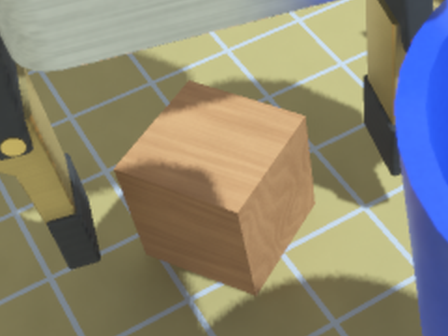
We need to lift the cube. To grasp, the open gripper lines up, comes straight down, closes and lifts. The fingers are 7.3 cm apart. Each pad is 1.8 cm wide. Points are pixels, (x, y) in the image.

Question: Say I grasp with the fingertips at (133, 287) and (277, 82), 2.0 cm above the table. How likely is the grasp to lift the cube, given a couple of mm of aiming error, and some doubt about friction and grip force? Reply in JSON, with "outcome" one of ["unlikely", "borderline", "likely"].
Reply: {"outcome": "likely"}
